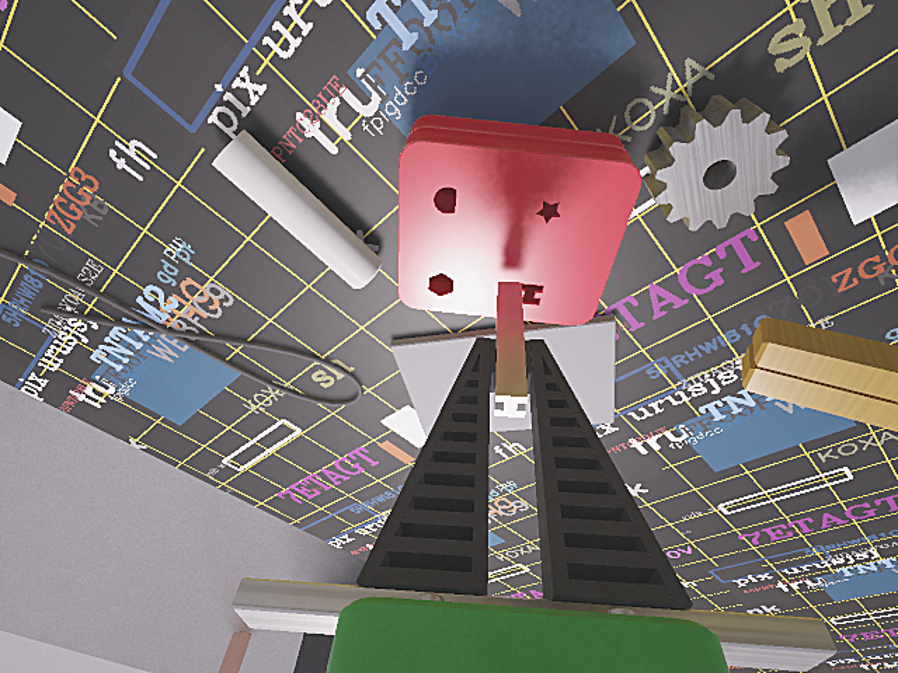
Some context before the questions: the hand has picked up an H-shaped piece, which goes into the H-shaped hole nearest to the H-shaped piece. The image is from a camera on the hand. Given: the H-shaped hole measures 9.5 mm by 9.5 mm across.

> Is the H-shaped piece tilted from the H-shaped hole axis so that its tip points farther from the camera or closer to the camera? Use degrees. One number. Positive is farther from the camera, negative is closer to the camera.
0
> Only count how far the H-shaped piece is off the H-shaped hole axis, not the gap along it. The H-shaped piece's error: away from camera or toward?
Toward the camera.
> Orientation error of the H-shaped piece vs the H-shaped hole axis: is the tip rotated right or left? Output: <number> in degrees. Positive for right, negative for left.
1
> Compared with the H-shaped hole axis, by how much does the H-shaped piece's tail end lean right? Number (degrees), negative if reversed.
-1
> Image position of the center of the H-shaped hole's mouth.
(529, 294)
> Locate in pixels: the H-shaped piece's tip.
(508, 291)
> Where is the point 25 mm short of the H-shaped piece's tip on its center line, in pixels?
(509, 333)
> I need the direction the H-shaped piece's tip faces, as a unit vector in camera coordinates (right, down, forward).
[0.09, -0.65, 0.75]
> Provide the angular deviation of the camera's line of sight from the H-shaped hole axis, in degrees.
36
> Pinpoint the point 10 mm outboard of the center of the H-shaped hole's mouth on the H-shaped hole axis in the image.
(531, 309)
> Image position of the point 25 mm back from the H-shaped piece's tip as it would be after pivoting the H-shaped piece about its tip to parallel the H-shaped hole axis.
(510, 333)
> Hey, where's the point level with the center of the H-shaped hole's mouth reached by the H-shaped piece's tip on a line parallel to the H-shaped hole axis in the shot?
(508, 277)
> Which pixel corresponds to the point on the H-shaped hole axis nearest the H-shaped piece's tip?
(530, 309)
